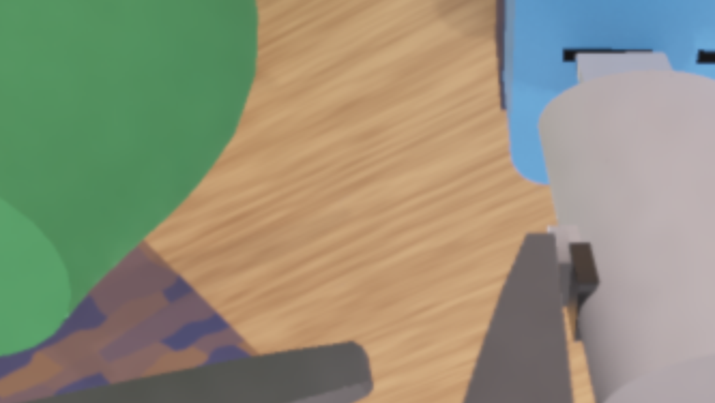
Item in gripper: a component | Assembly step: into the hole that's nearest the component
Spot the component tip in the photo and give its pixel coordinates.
(619, 59)
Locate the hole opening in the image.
(607, 55)
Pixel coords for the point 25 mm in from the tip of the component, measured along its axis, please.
(644, 123)
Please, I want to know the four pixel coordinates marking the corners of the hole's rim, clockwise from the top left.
(563, 48), (653, 49), (651, 63), (562, 62)
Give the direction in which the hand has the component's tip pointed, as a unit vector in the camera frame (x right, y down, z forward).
[-0.10, -0.65, 0.76]
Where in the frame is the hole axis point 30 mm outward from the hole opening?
(630, 133)
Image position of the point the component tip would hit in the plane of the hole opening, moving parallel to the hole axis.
(618, 55)
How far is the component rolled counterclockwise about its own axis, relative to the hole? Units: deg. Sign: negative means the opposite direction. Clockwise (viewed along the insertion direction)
1
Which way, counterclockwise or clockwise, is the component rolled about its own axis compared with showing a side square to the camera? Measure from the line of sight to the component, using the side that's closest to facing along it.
clockwise
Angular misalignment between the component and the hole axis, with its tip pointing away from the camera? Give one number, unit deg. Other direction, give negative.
-1
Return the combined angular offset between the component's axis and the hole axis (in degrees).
2
